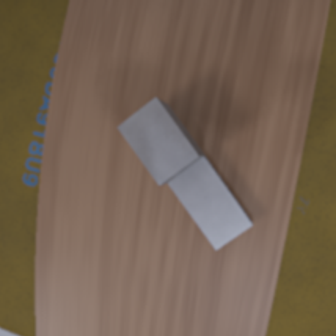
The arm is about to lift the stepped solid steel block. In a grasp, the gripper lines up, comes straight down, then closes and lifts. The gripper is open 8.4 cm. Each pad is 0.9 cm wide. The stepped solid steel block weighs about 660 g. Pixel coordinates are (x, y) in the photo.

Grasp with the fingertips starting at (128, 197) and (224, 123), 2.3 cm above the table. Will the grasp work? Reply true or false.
true
